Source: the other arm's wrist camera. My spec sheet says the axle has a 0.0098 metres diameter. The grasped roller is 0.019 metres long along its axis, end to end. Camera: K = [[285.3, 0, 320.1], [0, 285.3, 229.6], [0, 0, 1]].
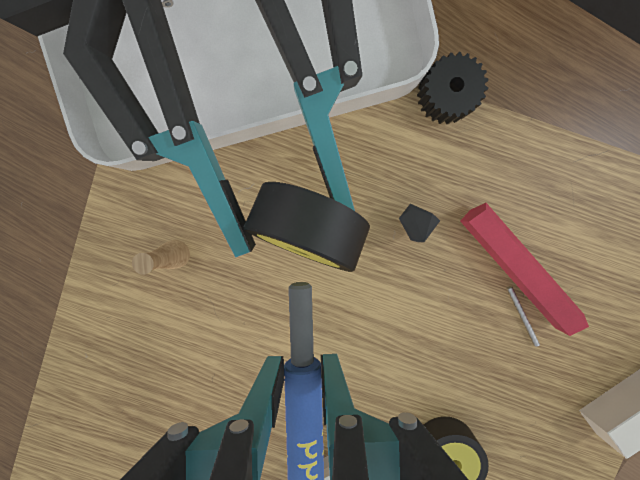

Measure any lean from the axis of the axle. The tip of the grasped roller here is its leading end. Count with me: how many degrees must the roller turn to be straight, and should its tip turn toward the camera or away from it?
11.1 degrees, away from the camera.
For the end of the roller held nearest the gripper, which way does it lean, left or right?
right
